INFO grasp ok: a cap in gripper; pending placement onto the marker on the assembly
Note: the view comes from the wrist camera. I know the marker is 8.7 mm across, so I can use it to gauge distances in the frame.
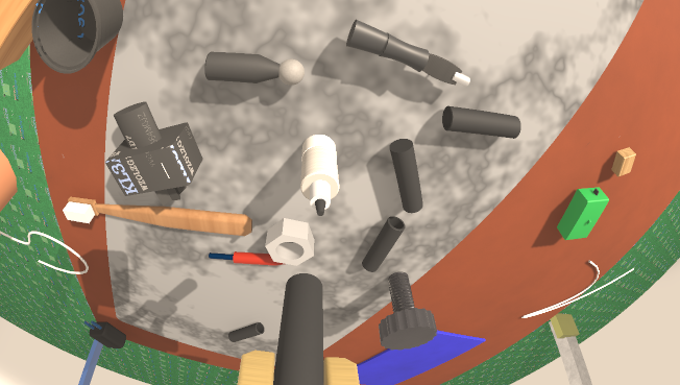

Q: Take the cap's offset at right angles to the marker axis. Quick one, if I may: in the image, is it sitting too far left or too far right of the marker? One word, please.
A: left
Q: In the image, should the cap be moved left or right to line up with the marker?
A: Right
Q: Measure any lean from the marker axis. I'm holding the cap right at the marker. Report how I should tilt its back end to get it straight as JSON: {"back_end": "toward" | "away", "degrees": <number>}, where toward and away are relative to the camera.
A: {"back_end": "away", "degrees": 16.2}
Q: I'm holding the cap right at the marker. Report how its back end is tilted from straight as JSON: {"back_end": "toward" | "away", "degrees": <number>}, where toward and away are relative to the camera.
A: {"back_end": "toward", "degrees": 16.2}
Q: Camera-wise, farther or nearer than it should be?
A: Farther
